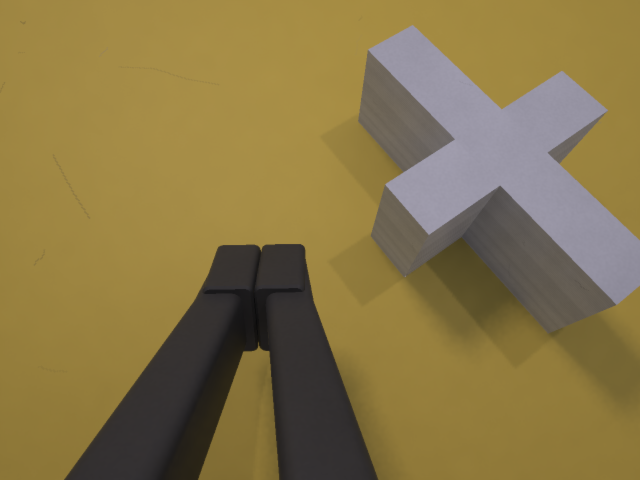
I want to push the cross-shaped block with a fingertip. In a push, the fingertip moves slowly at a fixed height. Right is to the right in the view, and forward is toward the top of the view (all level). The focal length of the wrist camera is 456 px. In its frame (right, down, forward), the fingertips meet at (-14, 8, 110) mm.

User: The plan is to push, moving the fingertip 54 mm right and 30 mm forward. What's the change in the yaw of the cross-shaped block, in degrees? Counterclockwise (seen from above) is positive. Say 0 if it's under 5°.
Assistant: 0
